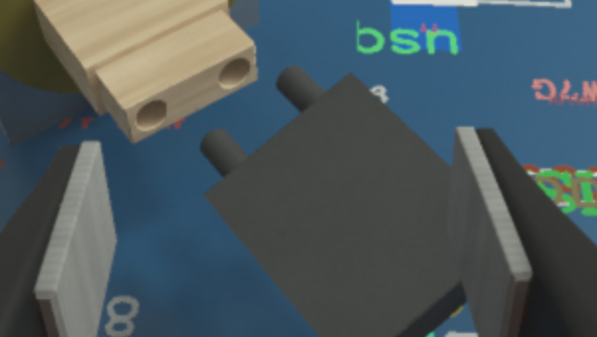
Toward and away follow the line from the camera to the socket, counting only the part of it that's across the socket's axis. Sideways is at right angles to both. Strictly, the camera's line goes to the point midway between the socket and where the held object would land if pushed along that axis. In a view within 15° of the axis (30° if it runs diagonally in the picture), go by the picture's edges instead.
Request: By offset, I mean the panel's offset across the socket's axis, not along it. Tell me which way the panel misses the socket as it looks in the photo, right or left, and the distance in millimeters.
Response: Right, 7.4 millimeters
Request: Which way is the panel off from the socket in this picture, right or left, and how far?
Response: Right, 7.4 mm
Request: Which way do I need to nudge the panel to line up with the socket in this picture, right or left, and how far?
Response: Left, 7.4 mm
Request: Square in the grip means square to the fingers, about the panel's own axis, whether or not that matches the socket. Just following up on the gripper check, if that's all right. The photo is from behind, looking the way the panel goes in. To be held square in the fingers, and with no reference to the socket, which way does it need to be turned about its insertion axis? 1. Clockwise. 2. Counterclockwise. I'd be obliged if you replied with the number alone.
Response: 2
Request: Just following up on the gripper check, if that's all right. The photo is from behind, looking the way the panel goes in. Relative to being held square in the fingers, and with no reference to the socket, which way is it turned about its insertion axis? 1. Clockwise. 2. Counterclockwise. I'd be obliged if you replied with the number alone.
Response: 1
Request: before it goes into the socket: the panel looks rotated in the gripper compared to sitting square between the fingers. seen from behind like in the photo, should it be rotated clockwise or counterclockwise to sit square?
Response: counterclockwise
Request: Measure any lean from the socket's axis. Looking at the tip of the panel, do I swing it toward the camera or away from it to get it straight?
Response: Away
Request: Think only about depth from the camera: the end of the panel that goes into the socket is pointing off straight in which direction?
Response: Toward the camera
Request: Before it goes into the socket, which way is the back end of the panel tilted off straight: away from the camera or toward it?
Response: The back end is tilted 2.1° away from the camera.
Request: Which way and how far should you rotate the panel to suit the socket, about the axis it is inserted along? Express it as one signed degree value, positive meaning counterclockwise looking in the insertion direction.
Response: -18.4°
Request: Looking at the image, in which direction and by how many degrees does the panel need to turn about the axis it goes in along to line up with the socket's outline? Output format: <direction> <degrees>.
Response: clockwise 18.4
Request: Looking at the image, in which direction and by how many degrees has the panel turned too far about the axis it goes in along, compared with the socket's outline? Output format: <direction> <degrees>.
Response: counterclockwise 18.4
